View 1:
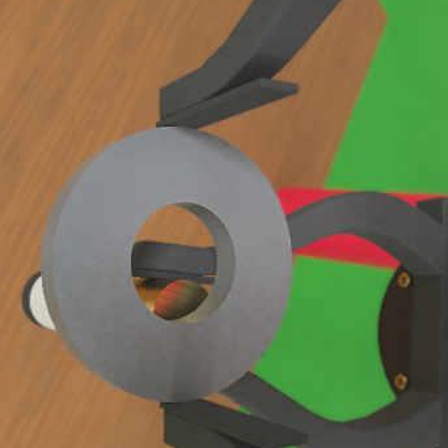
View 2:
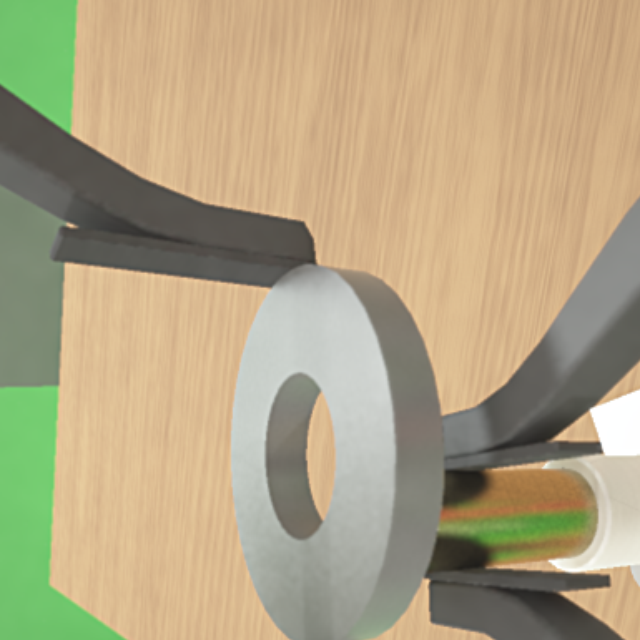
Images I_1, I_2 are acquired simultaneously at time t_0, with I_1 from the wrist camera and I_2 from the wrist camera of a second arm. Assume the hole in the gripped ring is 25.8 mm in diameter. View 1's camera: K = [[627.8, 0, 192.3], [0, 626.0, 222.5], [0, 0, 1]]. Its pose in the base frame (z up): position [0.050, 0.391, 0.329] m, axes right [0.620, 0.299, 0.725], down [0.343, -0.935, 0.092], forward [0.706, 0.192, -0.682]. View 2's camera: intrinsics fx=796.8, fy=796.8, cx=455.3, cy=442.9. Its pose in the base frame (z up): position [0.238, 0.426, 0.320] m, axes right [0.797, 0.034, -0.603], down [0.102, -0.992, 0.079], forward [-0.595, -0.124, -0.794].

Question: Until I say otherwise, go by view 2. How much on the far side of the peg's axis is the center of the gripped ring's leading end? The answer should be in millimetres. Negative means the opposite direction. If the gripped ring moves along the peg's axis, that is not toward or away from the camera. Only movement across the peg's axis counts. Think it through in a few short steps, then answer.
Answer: View 2: leading end at (341, 455), peg at (388, 524)
View 1: leading end at (168, 262), peg at (184, 314)
Let g be the gap along the axis, d the offset away from view 2's camera, and s the offset downward in view 2
s ≈ -11.0 mm
In view 2 it looks 6.8 mm out along the axis: 0.86 g + 0.51 d + 0.03 s = 6.8
In view 1 it looks -4.9 mm out along the axis: 0.51 g - 0.86 d = -4.9
Solving: g = 3.6 mm, d = 7.9 mm
Answer: 7.9

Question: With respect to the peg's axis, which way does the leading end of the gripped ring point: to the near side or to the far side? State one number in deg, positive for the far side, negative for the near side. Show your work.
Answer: If it were straight, the gripped ring would be seen about 63° from end-on
It's seen about 63° from end-on
Its back end leans 63 - 63 = 0°
Answer: 0
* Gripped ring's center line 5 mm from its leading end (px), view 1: (179, 262)
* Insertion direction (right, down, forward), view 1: [-0.52, 0.06, 0.85]
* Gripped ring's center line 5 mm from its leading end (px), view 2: (312, 456)
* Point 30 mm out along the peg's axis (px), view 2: (191, 536)
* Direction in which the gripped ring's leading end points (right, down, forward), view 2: [0.81, -0.01, 0.58]
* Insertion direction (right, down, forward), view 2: [0.81, 0.01, 0.58]
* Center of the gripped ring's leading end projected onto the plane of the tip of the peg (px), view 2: (361, 455)
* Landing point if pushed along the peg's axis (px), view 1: (160, 262)
